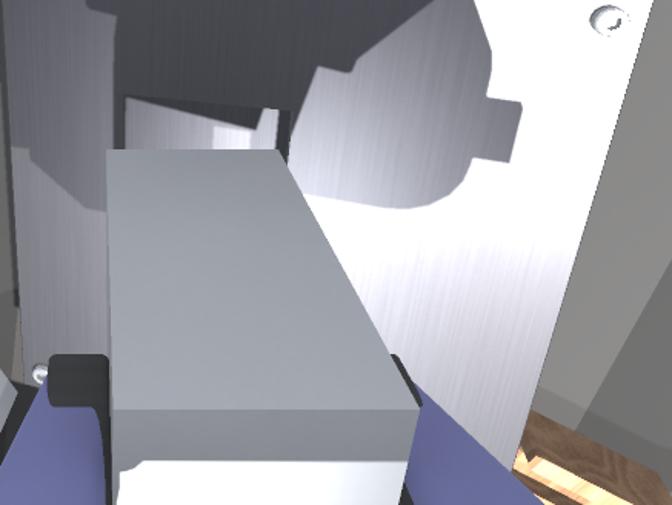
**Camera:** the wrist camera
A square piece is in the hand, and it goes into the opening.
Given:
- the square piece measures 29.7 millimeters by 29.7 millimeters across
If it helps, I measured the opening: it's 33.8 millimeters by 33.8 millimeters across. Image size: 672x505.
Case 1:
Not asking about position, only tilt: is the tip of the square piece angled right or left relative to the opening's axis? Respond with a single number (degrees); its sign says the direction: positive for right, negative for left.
-14
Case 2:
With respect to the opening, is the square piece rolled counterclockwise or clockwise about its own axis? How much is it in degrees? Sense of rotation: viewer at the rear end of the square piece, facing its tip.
0°
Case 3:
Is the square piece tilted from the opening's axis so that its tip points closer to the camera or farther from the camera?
Farther
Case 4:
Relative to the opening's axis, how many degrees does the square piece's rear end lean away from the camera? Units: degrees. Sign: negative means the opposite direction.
-2
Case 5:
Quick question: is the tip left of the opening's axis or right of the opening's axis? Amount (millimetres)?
0 mm
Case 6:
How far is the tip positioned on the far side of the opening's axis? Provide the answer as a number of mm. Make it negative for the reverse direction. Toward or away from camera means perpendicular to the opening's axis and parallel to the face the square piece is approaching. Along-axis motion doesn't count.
0
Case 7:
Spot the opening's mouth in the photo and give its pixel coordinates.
(198, 177)
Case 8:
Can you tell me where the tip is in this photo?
(188, 222)
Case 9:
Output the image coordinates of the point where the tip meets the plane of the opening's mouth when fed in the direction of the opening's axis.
(197, 177)
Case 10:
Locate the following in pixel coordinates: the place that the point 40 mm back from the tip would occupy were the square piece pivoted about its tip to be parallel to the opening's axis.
(149, 414)
